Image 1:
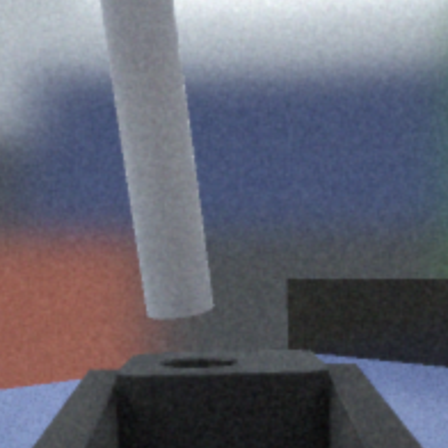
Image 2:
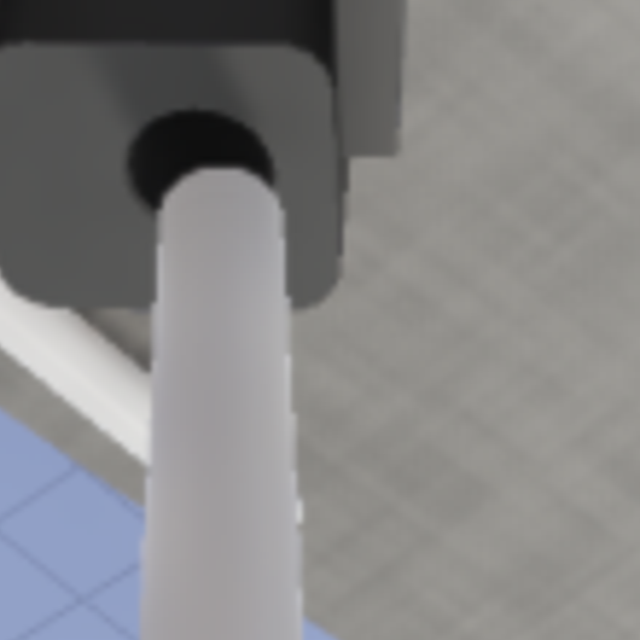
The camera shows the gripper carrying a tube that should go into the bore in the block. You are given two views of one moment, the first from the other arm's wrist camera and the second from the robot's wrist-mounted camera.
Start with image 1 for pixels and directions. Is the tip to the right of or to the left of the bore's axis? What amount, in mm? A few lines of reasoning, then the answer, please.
Tip at (180, 310), bore at (199, 362)
Gap along the axis ≈ 9.2 mm
Pushed straight in, it lands at (181, 363)
Its miss has a component of 17.7 px to the left
Scale that way ≈ 5.8 px/mm
Offset = 17.7 / 5.8 = 3.1 mm
Answer: left, 3.1 mm
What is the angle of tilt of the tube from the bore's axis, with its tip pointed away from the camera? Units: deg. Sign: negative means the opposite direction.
10
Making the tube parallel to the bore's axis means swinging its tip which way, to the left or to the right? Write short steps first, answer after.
Tip at (180, 310)
30 mm back along its center line: (155, 131)
If it were straight, that would be at (175, 133)
The difference has a component of 19.8 px to the left
At about 6.05 px/mm, that's 19.8 / 6.05 = 3.3 mm
Its back end leans asin(3.3 / 30) = 6° that way, so its tip points to the right
Answer: left
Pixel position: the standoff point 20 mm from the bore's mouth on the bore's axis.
(196, 246)
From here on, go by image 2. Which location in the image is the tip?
(221, 223)
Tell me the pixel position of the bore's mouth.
(199, 172)
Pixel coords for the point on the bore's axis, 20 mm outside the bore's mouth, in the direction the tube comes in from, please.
(176, 301)
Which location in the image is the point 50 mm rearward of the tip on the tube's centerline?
(221, 517)
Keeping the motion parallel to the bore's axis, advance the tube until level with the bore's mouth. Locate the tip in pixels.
(230, 166)
